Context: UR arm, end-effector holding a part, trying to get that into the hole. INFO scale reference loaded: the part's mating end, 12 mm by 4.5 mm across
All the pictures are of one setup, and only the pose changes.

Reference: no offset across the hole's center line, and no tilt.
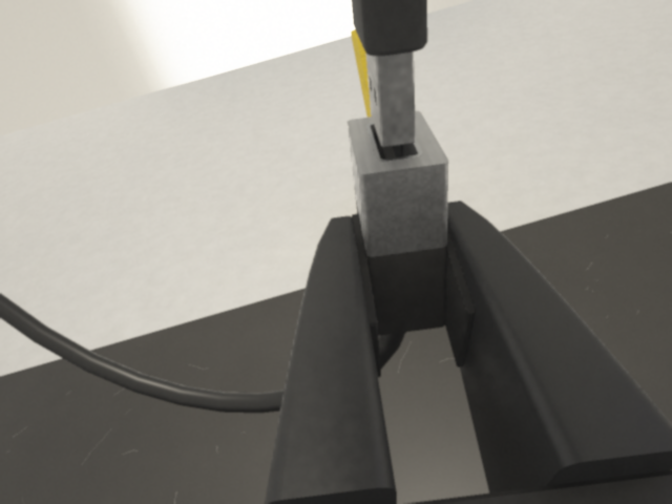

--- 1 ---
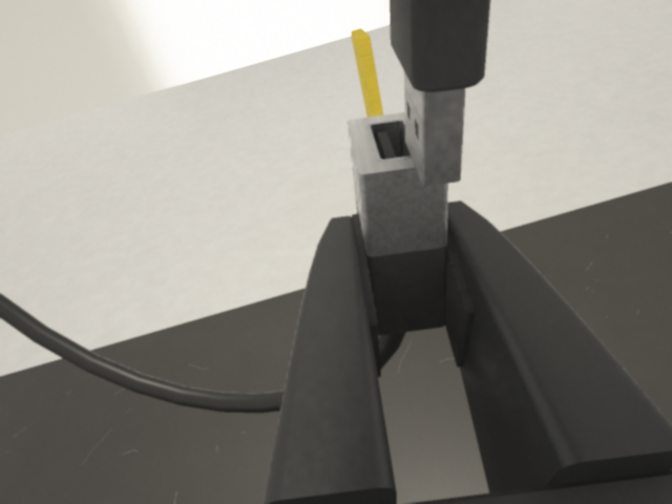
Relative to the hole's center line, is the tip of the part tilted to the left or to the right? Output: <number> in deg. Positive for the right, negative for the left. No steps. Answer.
-1
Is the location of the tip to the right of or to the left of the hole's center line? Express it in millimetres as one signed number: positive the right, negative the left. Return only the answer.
5

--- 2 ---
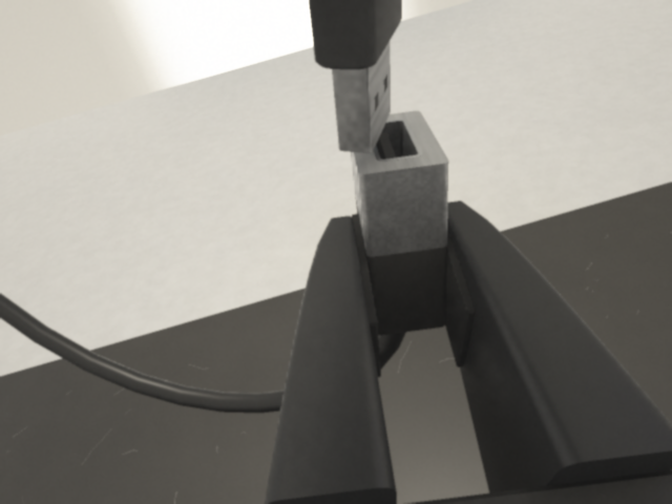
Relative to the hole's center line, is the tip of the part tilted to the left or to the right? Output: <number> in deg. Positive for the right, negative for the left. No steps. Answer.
-2
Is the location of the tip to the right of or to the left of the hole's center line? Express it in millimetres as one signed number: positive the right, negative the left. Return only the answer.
-4

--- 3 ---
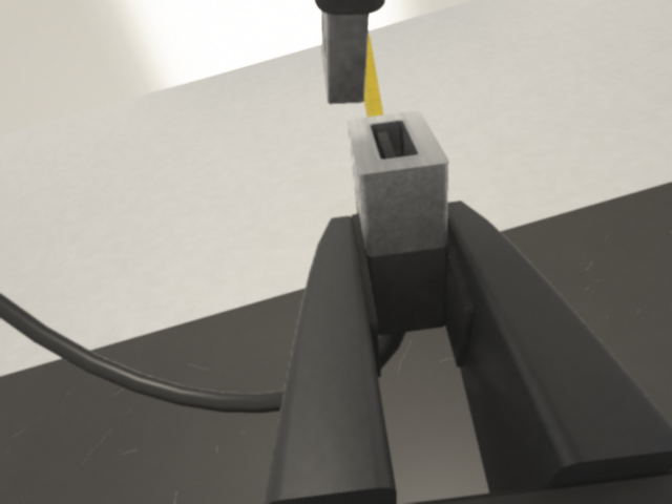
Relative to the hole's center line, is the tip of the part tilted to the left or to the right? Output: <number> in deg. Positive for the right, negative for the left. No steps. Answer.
-8
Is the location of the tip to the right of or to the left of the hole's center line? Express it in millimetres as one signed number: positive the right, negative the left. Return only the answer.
-6

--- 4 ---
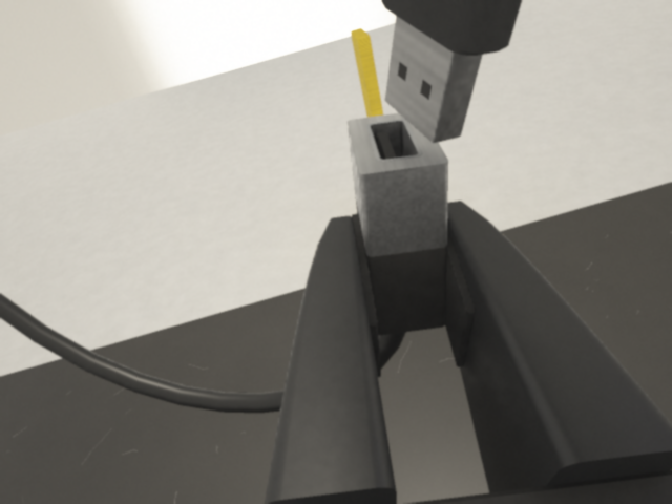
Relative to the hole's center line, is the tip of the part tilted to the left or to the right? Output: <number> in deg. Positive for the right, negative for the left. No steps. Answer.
-11
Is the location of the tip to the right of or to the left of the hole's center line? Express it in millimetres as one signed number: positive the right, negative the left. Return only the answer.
4

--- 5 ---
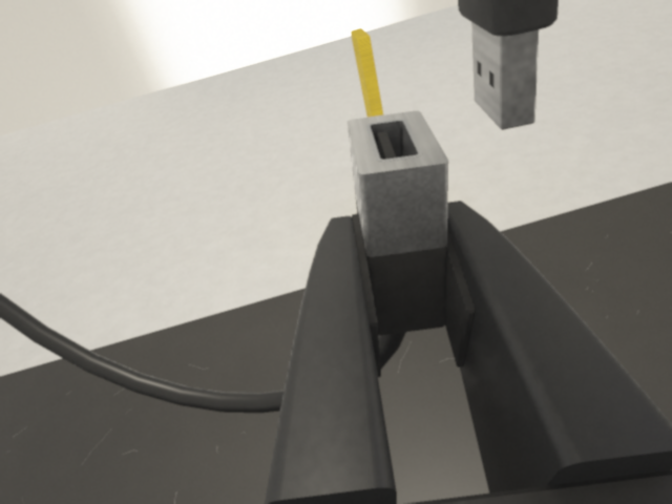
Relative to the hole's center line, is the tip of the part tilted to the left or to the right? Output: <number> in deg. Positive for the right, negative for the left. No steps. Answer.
5
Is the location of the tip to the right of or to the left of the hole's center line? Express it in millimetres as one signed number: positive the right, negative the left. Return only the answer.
15

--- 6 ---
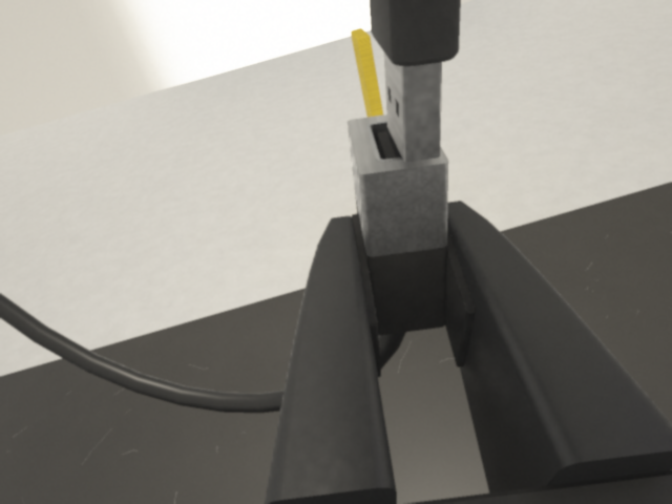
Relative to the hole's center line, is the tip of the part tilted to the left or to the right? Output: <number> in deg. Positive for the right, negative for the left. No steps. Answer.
-1
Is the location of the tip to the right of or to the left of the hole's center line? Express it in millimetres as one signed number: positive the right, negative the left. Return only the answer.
3

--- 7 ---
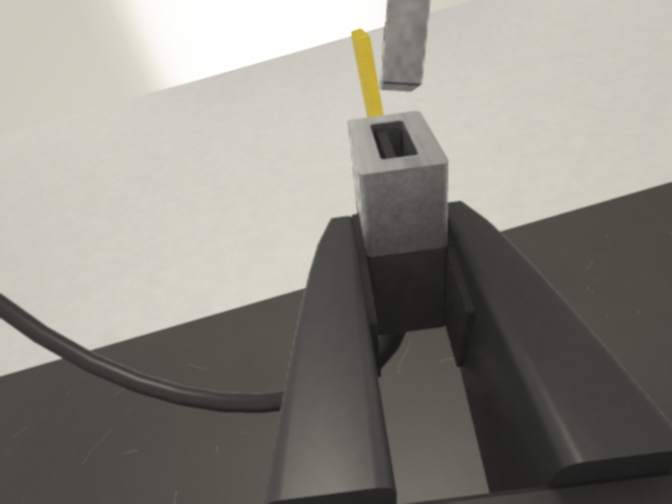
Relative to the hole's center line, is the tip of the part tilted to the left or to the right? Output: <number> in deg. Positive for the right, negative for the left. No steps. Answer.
-8
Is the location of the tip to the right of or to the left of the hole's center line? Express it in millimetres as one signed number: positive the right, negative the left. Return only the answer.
1
